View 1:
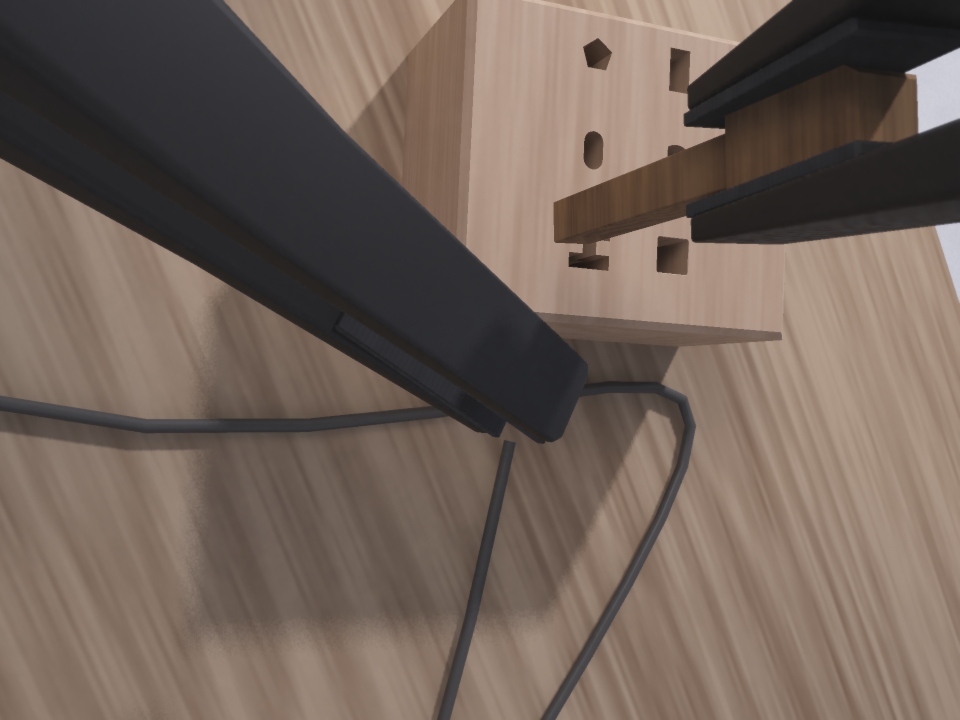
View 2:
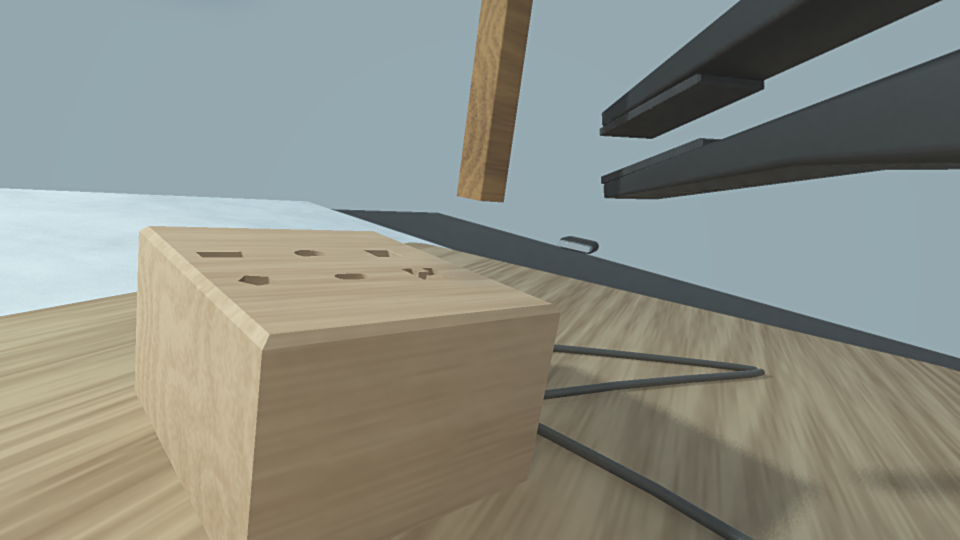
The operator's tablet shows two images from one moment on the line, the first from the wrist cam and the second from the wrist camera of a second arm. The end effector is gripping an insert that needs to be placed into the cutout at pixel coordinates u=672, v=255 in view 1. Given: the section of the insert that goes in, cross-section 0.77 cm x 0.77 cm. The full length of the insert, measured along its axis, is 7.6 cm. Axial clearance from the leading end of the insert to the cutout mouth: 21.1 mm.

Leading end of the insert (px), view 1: (571, 223)
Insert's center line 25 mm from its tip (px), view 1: (643, 198)
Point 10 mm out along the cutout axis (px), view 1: (698, 249)
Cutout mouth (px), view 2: (383, 253)
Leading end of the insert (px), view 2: (480, 199)
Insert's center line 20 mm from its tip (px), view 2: (492, 106)
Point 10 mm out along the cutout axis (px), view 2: (387, 217)
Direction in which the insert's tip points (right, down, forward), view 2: [-0.14, 0.97, 0.19]
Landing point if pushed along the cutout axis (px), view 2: (465, 290)
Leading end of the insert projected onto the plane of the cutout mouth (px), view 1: (526, 239)
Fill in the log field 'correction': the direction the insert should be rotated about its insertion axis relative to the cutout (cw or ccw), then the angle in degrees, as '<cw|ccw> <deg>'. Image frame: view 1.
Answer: cw 4
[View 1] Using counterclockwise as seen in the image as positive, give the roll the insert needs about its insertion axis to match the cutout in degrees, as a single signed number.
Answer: -4
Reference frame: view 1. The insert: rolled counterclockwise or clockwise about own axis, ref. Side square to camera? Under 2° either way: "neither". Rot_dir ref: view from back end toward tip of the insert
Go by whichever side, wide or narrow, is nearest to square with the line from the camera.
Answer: Clockwise
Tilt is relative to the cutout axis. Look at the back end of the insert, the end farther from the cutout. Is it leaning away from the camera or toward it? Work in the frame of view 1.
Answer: Away
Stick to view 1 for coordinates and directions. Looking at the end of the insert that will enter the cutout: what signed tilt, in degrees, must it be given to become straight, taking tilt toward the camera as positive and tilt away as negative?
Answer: -2°
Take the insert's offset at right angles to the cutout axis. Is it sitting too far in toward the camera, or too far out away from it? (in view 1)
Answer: Too far in toward the camera
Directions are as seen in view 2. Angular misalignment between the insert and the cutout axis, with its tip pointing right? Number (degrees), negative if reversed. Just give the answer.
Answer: 1
